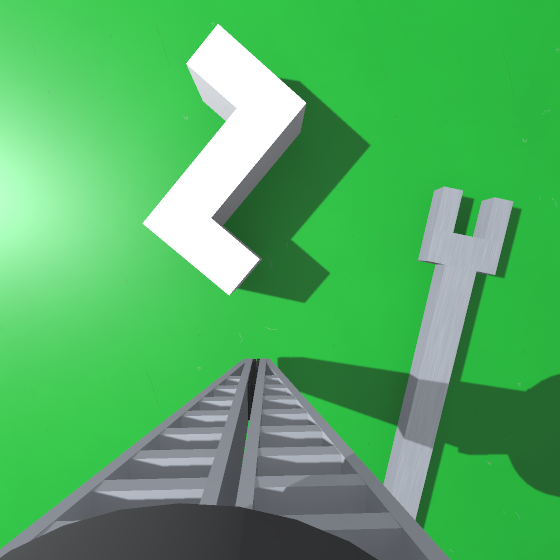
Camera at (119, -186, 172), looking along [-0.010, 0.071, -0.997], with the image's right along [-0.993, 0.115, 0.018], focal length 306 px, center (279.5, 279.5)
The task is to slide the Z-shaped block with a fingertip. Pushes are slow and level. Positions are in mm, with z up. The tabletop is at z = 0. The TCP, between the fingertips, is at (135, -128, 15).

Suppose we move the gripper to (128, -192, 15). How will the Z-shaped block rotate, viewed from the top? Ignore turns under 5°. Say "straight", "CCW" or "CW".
straight

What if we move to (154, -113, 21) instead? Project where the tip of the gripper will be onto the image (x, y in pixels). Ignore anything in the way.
(222, 410)

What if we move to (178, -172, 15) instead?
(163, 300)

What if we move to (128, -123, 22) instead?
(271, 386)

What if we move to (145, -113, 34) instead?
(236, 422)
